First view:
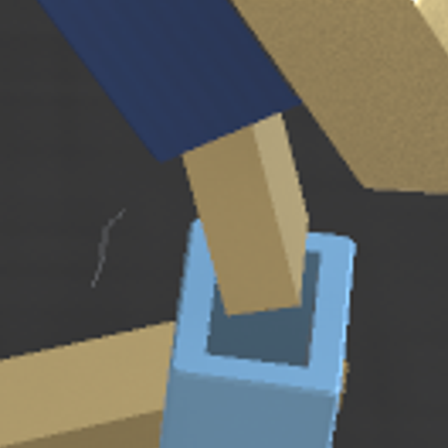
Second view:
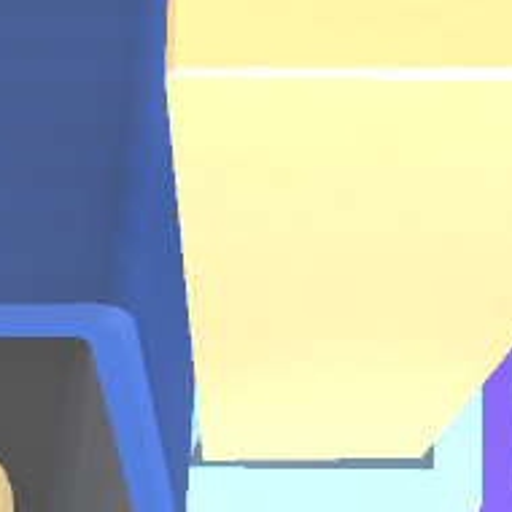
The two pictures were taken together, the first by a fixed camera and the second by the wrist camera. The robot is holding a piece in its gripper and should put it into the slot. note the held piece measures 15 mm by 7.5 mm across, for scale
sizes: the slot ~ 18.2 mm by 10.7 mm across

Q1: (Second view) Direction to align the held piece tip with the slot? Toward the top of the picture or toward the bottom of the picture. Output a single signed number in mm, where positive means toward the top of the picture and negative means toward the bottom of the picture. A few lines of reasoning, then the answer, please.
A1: Leading end at (311, 402), slot at (309, 392)
Gap along the axis ≈ 4.5 mm
Pushed straight in, it lands at (313, 391)
Its miss has a component of 0.6 px toward the top of the picture
Scale that way ≈ 14.28 px/mm
Offset = 0.6 / 14.28 = 0.0 mm
Final answer: 0.0
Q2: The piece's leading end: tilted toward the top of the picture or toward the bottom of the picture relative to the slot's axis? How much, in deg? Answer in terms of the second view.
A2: 19 degrees down
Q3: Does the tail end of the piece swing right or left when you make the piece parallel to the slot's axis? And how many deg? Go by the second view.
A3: 4 degrees left
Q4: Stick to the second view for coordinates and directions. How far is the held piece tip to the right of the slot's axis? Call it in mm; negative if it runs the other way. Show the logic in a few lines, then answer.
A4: Leading end at (311, 402), slot at (309, 392)
Gap along the axis ≈ 4.5 mm
Pushed straight in, it lands at (313, 391)
Its miss has a component of 3.8 px right
Scale that way ≈ 13.67 px/mm
Offset = 3.8 / 13.67 = 0.3 mm
Final answer: 0.3
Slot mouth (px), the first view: (263, 302)
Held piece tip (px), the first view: (268, 268)
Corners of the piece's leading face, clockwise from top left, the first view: (238, 231), (308, 220), (299, 307), (227, 317)
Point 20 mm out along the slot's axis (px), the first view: (285, 153)
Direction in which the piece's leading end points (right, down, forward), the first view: [0.31, 0.77, 0.56]
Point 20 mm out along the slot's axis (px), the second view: (300, 450)
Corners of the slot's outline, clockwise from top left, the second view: (186, 315), (433, 317), (434, 469), (183, 467)
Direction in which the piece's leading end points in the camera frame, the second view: [-0.06, 0.48, 0.88]
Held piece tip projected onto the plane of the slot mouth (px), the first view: (263, 300)
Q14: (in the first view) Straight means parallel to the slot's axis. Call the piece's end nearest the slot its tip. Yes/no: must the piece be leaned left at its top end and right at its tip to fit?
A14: no
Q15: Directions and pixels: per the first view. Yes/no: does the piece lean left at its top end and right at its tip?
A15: yes
